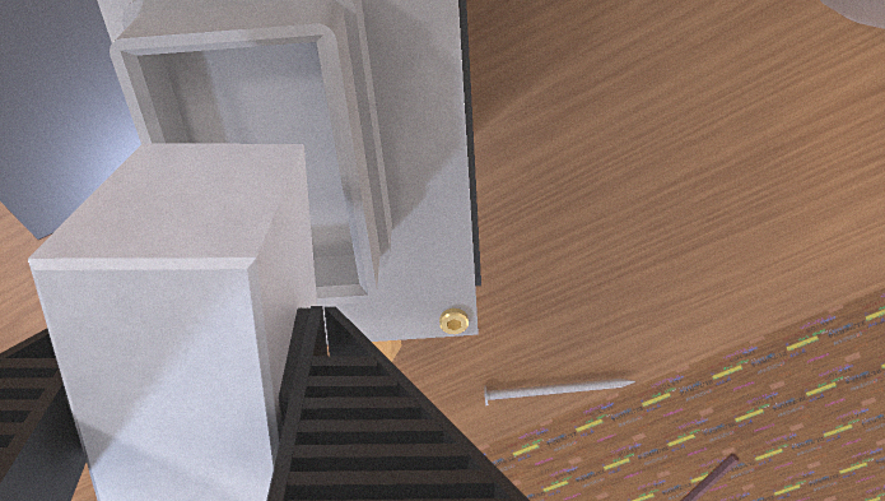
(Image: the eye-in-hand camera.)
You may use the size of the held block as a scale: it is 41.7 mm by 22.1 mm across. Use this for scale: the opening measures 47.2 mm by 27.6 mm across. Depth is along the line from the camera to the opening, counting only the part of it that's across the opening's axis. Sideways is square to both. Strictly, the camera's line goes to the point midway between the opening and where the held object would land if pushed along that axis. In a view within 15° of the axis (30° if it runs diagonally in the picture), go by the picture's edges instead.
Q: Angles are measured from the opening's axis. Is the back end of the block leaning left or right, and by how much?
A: Left, 3°
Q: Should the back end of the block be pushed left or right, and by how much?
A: Right, 3°
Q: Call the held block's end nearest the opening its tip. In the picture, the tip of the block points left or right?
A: right
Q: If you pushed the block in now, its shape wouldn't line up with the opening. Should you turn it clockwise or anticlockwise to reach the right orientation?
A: Turn it anticlockwise.
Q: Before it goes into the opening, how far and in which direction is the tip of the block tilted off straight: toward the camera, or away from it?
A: 8° away from the camera
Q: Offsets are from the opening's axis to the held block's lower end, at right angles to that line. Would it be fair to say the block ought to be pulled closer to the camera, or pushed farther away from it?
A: pulled
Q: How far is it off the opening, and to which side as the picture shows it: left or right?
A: 2 mm to the right
